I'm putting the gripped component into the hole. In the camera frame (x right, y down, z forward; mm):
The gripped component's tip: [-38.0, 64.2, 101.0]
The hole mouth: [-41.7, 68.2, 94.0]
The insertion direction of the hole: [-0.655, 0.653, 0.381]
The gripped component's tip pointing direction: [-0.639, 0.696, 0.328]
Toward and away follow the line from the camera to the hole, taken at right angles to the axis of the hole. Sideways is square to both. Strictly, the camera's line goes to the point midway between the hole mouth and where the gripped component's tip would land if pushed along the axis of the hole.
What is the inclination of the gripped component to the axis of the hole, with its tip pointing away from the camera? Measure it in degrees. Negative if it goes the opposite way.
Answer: -2

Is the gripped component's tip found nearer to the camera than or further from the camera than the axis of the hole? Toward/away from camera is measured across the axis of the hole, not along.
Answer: Further

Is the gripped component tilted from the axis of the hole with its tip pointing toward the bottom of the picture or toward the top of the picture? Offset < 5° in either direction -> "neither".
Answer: neither

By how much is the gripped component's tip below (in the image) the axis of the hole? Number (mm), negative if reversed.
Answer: -2.6
